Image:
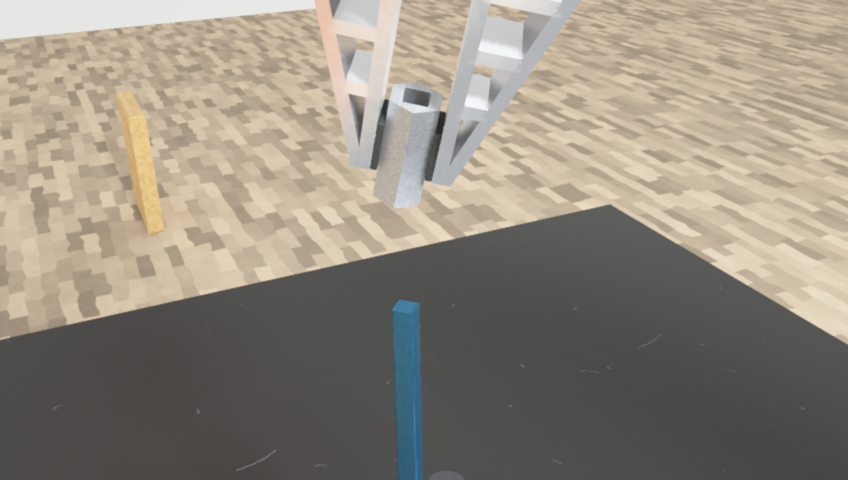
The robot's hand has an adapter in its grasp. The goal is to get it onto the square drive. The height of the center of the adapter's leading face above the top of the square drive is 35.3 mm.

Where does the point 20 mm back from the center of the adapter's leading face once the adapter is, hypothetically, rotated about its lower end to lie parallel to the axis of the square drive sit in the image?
(395, 121)

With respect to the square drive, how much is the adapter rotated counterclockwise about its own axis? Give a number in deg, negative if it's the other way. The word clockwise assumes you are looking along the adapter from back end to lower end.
+14

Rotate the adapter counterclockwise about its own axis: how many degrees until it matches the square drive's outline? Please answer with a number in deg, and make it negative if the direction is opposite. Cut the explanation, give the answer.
-14

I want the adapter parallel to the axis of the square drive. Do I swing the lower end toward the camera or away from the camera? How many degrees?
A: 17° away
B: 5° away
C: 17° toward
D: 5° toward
C

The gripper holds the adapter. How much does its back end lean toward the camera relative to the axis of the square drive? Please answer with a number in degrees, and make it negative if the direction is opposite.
+17

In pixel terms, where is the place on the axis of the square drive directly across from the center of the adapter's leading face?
(402, 193)

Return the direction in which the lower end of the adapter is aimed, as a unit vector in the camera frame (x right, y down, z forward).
[-0.17, 0.73, 0.66]

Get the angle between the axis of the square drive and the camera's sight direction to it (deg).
59

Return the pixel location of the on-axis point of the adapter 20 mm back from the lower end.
(409, 132)

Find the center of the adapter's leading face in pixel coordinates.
(397, 192)

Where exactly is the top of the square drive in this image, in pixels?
(405, 306)

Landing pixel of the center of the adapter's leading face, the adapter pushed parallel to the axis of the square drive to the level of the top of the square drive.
(400, 305)

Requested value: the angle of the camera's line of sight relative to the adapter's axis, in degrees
51

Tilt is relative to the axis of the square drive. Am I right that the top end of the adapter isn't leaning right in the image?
No
